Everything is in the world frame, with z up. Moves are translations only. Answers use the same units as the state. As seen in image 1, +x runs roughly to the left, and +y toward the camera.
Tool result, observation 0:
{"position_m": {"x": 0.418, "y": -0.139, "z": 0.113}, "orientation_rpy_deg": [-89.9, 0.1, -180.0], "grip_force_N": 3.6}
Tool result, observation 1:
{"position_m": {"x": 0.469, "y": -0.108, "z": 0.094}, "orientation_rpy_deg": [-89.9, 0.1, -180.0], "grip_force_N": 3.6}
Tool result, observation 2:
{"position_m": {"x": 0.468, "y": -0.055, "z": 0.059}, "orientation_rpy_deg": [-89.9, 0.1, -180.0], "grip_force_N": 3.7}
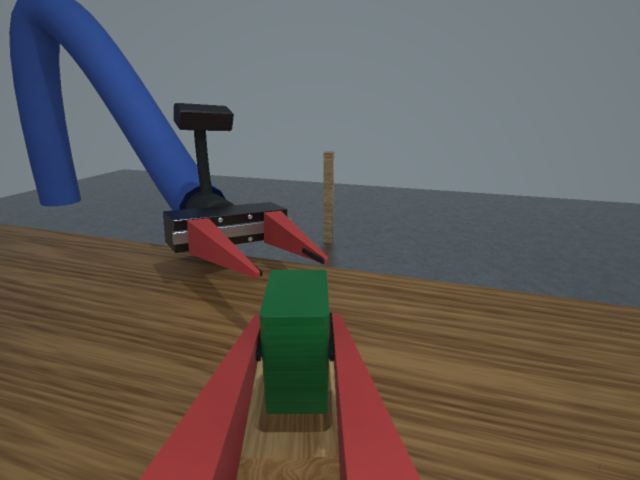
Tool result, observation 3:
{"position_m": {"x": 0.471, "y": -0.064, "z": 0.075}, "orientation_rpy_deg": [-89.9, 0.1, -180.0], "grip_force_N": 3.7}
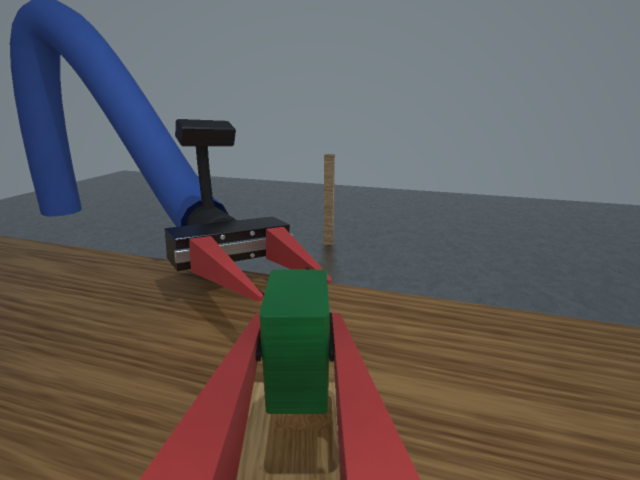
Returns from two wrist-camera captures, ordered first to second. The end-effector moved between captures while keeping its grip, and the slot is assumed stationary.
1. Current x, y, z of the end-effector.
{"x": 0.471, "y": -0.064, "z": 0.075}
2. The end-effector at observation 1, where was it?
{"x": 0.469, "y": -0.108, "z": 0.094}
